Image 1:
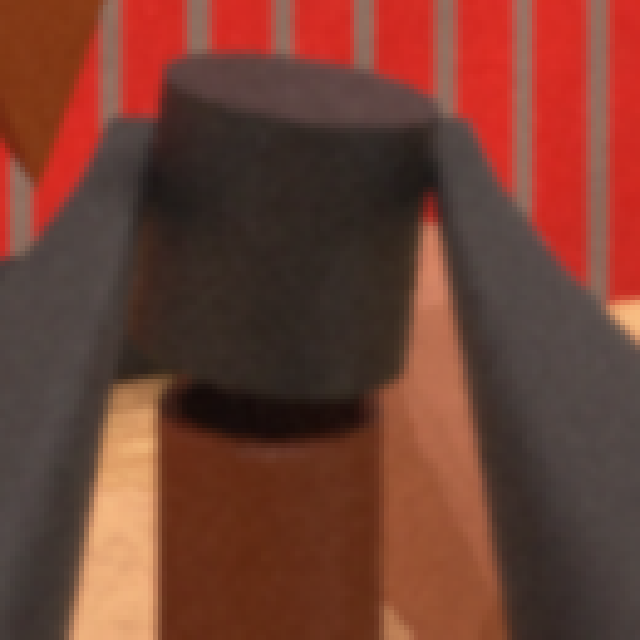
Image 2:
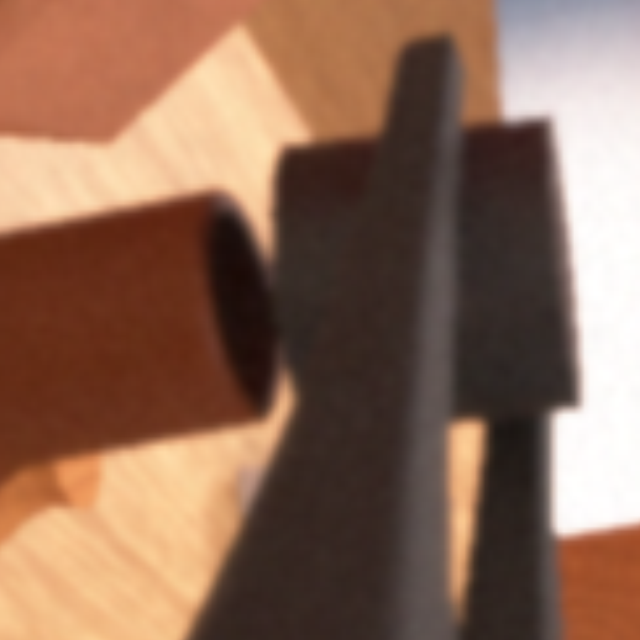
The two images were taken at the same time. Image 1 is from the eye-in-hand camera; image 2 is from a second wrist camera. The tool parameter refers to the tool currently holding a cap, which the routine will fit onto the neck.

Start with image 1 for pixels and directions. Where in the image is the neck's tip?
(269, 401)
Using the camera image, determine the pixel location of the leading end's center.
(267, 345)
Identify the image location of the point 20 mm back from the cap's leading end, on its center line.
(301, 92)
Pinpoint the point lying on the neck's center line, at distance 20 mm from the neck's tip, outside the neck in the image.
(270, 148)
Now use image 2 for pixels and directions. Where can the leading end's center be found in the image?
(299, 291)
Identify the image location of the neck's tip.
(244, 304)
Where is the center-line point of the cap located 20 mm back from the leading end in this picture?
(562, 263)
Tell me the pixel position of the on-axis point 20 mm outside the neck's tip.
(499, 255)
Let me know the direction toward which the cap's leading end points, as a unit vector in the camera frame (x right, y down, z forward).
[-0.99, 0.11, 0.03]
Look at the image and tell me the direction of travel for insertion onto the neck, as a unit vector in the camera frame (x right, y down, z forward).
[-0.97, 0.19, 0.14]
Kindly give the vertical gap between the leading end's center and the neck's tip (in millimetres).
4.4 mm
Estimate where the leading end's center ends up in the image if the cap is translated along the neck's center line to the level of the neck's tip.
(244, 302)
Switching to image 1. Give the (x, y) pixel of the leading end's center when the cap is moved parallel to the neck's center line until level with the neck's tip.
(267, 401)
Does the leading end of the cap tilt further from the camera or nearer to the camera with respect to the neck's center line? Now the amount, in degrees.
nearer, 2.5 degrees
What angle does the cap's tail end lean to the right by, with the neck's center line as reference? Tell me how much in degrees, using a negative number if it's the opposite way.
7.7
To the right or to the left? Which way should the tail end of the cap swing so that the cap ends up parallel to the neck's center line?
left
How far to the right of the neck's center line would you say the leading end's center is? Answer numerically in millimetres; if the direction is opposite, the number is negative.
-0.2
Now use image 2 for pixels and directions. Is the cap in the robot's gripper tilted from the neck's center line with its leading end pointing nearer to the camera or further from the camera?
nearer
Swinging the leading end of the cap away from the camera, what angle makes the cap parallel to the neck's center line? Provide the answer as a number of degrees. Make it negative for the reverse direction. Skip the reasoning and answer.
6.6
